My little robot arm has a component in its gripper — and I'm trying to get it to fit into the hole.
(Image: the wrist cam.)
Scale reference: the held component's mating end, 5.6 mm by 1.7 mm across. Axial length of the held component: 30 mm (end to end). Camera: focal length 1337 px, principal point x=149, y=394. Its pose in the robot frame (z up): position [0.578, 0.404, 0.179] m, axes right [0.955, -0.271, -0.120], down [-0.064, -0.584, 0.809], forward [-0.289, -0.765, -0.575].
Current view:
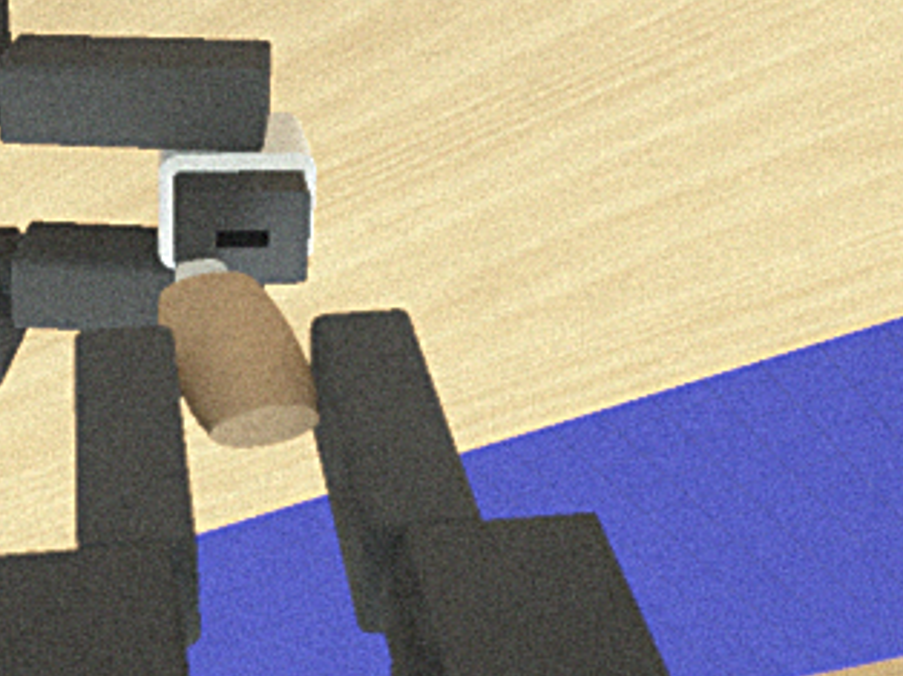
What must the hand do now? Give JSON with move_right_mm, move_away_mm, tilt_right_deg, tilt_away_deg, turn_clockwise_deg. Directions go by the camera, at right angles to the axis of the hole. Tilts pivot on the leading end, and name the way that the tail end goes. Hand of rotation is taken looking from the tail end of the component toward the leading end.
{"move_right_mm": 5.7, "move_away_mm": -2.0, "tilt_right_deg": -9, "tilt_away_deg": -9, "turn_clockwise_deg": 3}

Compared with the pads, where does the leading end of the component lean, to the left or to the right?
left

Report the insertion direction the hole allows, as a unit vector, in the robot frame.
[-0.24, -0.36, -0.90]

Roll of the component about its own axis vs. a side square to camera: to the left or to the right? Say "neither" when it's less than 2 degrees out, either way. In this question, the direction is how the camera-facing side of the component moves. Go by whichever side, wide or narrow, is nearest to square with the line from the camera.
right

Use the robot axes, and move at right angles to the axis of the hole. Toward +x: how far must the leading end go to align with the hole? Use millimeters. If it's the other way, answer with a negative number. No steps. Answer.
5.6

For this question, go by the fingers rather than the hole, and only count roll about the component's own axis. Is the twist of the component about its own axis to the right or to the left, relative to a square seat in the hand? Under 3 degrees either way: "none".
none

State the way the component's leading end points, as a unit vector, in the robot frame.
[-0.37, -0.19, -0.91]

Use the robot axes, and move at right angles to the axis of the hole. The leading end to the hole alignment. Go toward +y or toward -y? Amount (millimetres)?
+y, 1.1 mm
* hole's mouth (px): x=242, y=239
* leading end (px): x=196, y=265
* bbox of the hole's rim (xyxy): [216, 230, 268, 248]
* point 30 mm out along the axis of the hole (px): x=268, y=368
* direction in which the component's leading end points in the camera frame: [-0.20, -0.60, 0.77]

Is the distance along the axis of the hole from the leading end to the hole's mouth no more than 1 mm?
yes
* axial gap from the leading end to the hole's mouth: 0.5 mm
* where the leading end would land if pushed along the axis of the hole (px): x=196, y=263
